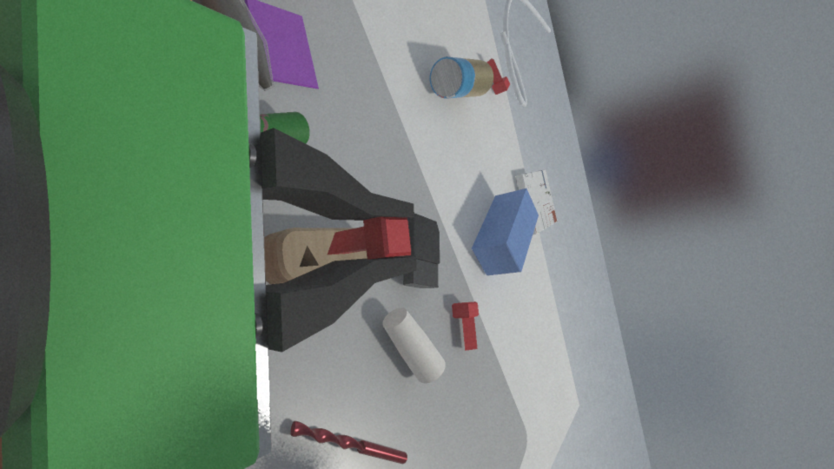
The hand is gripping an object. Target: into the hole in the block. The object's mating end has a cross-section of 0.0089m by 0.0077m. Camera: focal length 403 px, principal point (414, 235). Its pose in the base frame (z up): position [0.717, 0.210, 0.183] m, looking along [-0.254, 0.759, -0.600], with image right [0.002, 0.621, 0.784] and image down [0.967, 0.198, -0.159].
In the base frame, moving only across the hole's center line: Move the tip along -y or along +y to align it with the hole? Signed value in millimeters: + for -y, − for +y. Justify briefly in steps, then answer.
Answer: Move down in the image ≈ 2.3 mm, along [0.95, 0.32, 0.00]
Move farther from the camera ≈ 3.9 mm, along [-0.32, 0.95, 0.00]
y: 2.3 × 0.32 + 3.9 × 0.95 = 4.4 mm
Answer: -4.4
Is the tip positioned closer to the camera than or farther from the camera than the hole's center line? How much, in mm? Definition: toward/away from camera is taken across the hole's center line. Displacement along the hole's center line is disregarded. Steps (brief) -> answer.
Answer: Tip at (336, 246), hole at (308, 259)
Gap along the axis ≈ 21.1 mm
Pushed straight in, it lands at (299, 254)
Its miss has a component of 8.5 px closer to the camera
Scale that way ≈ 2.16 px/mm
Offset = 8.5 / 2.16 = 3.9 mm
Answer: closer, 3.9 mm
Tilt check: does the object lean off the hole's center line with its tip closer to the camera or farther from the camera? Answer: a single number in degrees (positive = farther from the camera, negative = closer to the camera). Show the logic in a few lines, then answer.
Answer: If it were straight, the object would be seen about 42° from end-on
It's seen about 40° from end-on
Its tail end leans 42 - 40 = 2° closer to the camera, so its tip points farther from the camera
Answer: +2
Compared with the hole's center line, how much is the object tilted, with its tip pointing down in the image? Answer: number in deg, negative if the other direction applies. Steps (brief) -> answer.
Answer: Tip at (336, 246)
20 mm back along its center line: (377, 239)
If it were straight, that would be at (378, 238)
The difference has a component of 1.5 px down in the image
At about 3.17 px/mm, that's 1.5 / 3.17 = 0.5 mm
Its tail end leans asin(0.5 / 20) = 1° that way, so its tip points up in the image
Answer: -1
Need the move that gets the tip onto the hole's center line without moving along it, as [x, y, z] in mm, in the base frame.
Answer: [0.9, 4.5, 0.0]
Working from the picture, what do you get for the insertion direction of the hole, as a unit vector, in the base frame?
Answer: [0.00, 0.00, -1.00]
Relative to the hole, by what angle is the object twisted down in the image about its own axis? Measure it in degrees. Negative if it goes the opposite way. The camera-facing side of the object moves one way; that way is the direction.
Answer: 0
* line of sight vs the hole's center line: 38°
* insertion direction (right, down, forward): [-0.78, 0.16, 0.60]
